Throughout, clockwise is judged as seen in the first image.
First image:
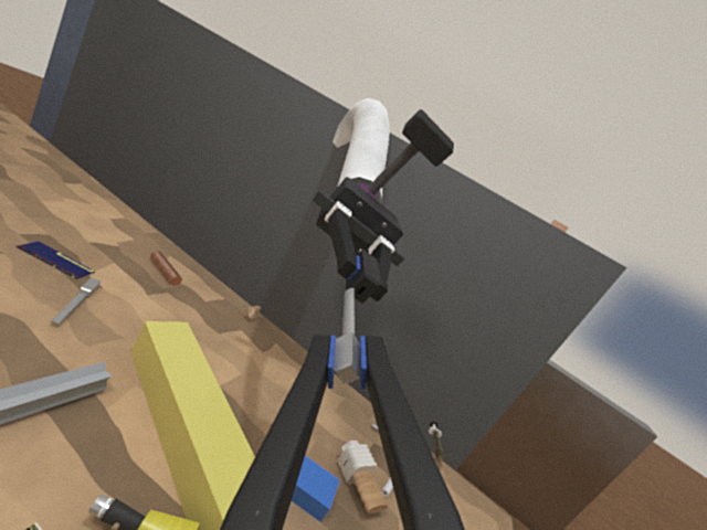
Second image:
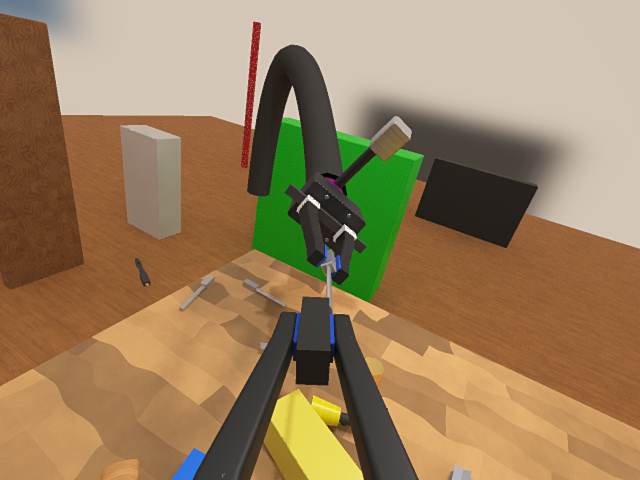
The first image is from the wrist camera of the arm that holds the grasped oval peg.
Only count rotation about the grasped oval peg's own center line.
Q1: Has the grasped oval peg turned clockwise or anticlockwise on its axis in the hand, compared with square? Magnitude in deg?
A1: anticlockwise, 29 deg

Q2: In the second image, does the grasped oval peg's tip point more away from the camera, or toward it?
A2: toward
